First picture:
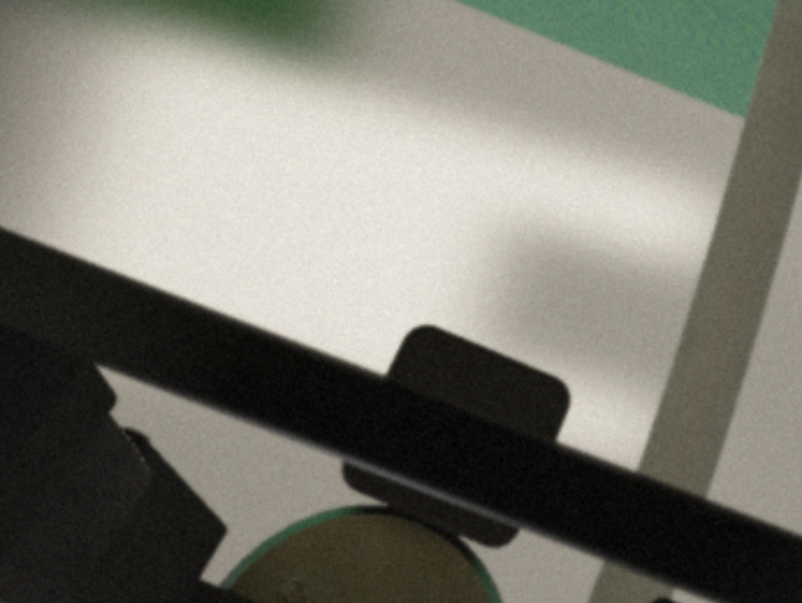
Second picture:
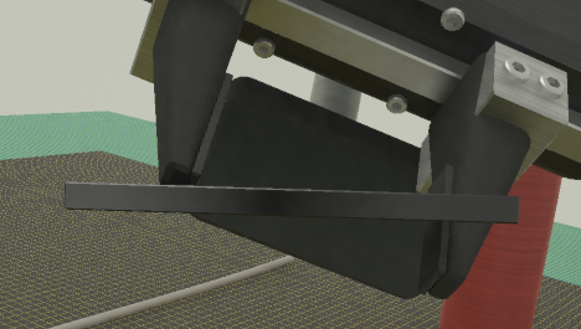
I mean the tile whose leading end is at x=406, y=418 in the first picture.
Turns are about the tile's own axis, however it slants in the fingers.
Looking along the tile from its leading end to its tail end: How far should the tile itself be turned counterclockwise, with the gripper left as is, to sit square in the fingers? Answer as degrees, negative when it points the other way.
-20
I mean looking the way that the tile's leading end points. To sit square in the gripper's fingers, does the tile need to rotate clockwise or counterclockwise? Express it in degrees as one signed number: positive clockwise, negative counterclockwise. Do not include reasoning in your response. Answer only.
-20
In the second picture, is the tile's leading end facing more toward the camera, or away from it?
Toward
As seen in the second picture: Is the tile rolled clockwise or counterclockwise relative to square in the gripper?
Counterclockwise
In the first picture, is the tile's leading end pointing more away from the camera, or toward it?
Away
